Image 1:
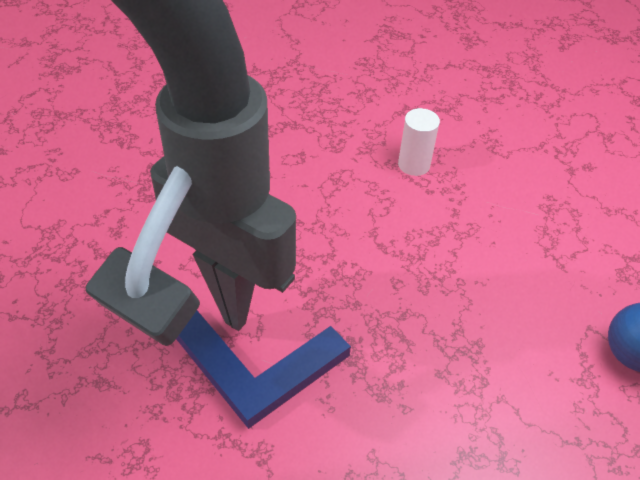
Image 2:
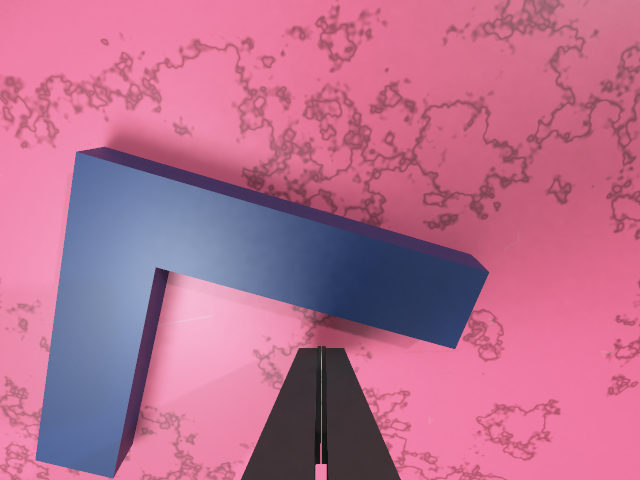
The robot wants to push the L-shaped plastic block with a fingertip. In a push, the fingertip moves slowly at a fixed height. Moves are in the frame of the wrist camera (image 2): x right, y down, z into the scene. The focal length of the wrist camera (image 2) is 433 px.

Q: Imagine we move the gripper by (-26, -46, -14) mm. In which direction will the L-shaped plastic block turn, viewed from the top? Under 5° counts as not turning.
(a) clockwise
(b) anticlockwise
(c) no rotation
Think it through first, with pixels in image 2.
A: The push goes from (321, 359) to (231, 214).
In image 2, it goes mostly up.
The center of mass is at (205, 294).
The push's line passes right of the center of mass.
Pushing up, right of the center of mass, turns it counterclockwise.
Answer: b

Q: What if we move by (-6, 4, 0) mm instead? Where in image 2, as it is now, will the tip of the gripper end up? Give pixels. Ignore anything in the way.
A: (302, 371)

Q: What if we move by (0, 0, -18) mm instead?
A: (321, 377)

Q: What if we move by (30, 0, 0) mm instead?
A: (415, 359)

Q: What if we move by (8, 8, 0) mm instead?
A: (345, 385)
